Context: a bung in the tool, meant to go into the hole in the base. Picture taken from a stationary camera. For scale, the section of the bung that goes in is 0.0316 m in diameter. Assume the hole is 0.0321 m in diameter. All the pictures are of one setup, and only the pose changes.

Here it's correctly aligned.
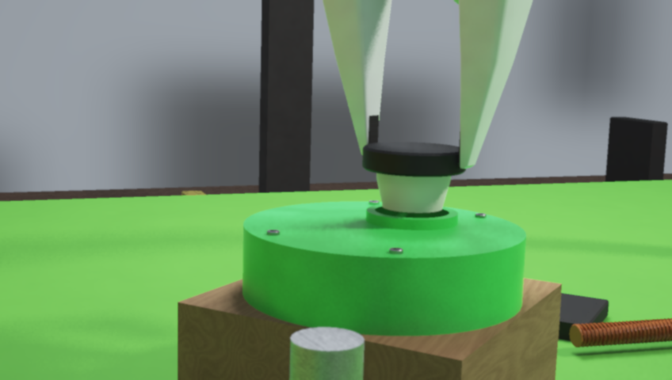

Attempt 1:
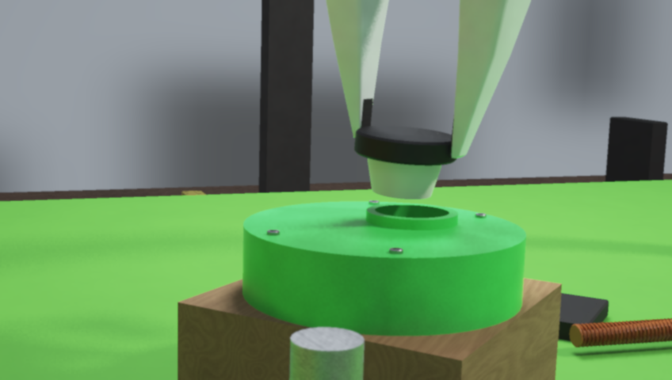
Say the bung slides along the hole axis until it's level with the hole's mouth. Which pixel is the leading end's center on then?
(400, 208)
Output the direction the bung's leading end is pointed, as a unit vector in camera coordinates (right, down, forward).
[-0.08, 0.97, 0.21]

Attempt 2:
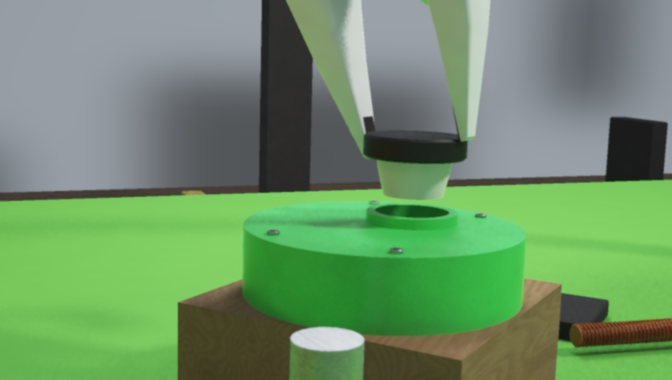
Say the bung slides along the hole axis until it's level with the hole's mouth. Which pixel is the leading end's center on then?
(412, 211)
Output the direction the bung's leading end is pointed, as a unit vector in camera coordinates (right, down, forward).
[-0.03, 0.99, 0.15]

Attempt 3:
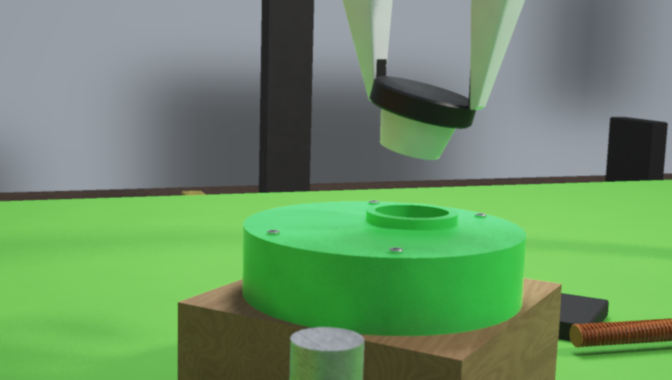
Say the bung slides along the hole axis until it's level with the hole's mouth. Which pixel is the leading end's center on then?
(407, 212)
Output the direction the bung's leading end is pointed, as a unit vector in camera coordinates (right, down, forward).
[-0.24, 0.93, 0.27]

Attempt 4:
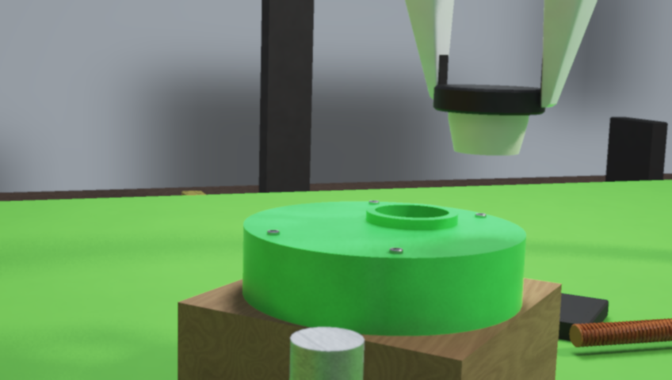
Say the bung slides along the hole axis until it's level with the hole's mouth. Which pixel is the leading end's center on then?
(482, 222)
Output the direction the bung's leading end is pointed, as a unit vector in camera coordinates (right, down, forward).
[-0.03, 0.99, 0.16]

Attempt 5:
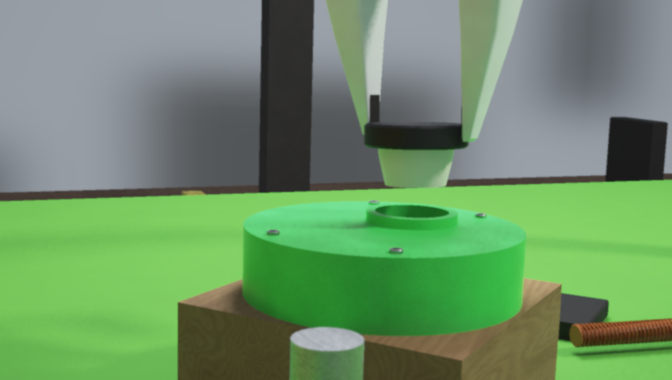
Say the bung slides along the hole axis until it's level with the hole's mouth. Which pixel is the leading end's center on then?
(414, 212)
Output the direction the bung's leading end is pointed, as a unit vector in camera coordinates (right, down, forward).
[-0.01, 0.99, 0.11]

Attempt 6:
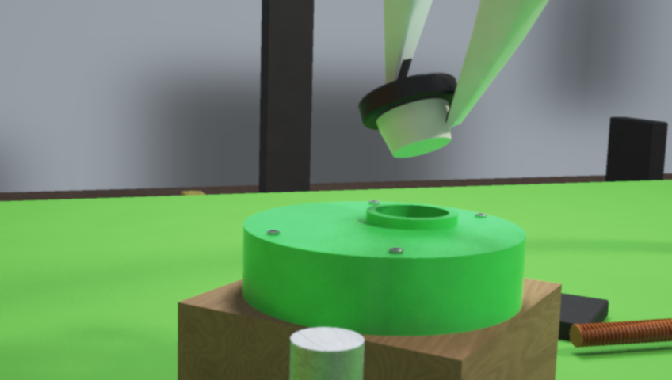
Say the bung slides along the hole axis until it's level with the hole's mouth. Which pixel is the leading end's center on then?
(419, 208)
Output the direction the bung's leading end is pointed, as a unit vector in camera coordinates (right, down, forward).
[0.24, 0.95, -0.21]

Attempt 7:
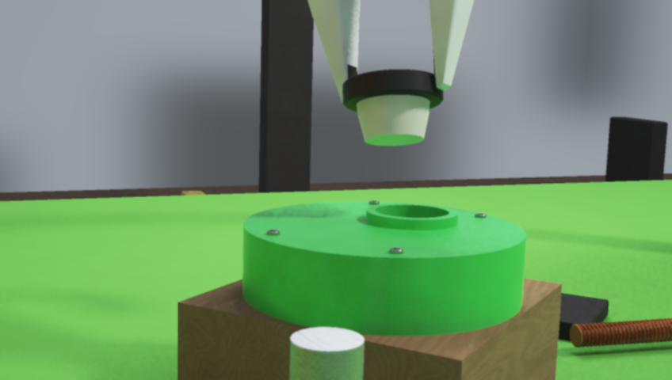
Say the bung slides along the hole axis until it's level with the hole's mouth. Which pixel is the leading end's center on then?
(391, 206)
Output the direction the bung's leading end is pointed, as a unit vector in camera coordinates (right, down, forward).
[0.02, 0.99, -0.14]
